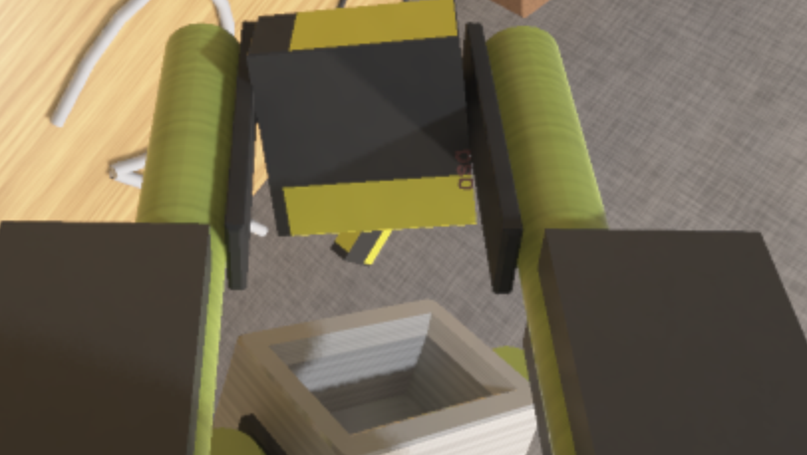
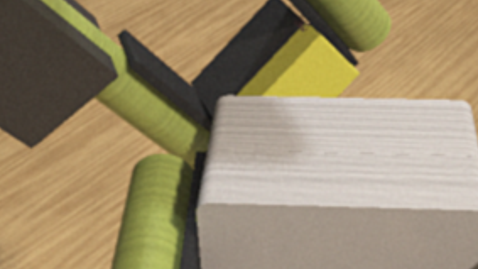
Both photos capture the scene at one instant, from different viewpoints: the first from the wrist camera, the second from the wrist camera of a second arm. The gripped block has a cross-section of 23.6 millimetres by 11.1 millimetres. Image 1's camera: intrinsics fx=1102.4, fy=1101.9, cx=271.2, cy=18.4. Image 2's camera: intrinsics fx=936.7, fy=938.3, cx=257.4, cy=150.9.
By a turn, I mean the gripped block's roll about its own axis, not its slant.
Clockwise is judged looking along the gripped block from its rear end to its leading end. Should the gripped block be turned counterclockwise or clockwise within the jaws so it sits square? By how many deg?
Counterclockwise, 4°
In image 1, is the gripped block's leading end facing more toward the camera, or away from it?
Away
